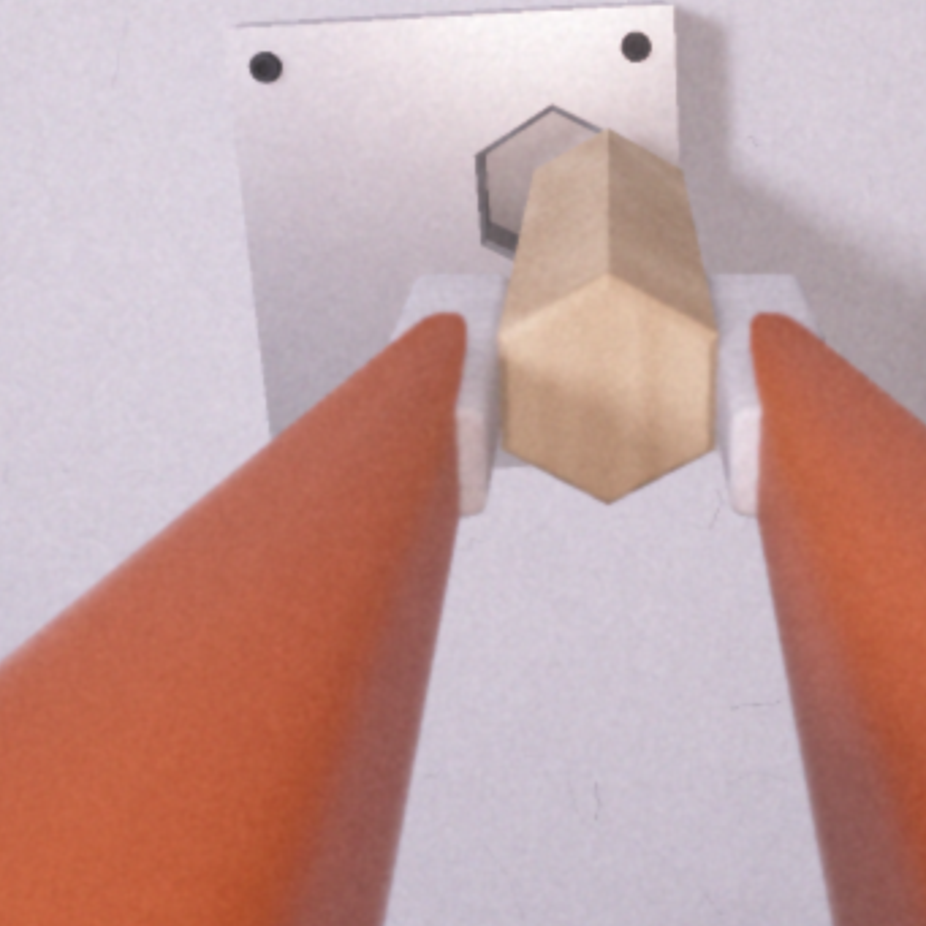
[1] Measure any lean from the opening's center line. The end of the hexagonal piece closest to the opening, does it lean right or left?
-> It leans right.
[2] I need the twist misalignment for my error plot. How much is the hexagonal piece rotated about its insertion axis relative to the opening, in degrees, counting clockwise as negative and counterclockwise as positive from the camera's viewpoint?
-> -3°
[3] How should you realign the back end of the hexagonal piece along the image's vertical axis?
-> Tilt it up
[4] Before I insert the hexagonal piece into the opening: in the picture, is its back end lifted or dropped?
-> Dropped
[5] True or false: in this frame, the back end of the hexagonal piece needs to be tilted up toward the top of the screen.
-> True
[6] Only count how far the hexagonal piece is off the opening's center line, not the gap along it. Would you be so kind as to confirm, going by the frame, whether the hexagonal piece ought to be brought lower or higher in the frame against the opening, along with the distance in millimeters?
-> Higher, 0.9 mm
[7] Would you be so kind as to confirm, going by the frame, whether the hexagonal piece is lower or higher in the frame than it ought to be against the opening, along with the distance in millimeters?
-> Lower, 0.9 mm
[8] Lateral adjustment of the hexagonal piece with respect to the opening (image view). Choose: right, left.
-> Left
